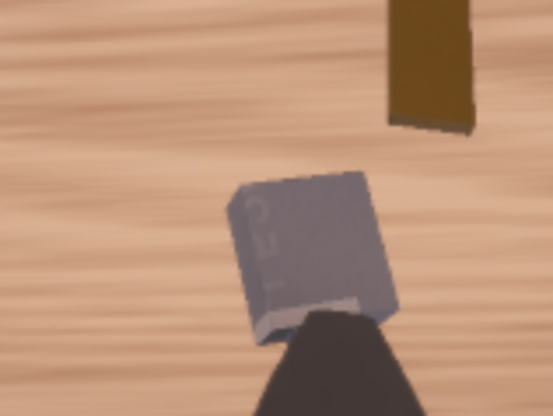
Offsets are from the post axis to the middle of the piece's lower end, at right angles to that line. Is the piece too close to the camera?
No.
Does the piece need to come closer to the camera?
Yes.
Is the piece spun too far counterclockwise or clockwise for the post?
Clockwise
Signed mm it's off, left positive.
12 mm
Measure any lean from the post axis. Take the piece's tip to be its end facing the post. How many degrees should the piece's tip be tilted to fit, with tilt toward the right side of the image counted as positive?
15.1°
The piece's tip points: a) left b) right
a
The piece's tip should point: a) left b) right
b
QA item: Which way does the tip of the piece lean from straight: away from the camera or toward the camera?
The tip leans 15.6° toward the camera.
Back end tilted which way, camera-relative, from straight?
Away from the camera.
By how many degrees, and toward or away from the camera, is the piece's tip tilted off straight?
15.6 degrees, toward the camera.
